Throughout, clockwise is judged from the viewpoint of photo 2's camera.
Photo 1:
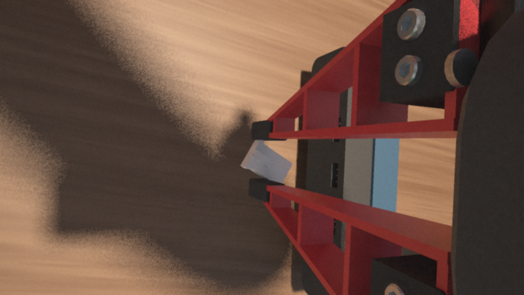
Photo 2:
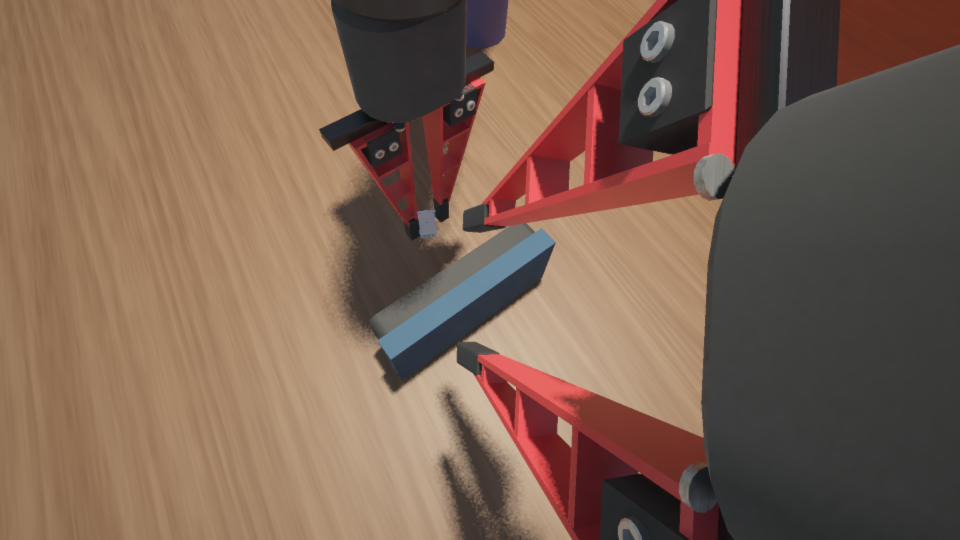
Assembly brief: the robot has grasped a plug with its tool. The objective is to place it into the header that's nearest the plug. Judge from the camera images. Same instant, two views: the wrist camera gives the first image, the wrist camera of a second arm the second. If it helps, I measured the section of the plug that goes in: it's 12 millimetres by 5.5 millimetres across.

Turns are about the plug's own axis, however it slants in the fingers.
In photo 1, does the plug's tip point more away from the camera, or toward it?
away
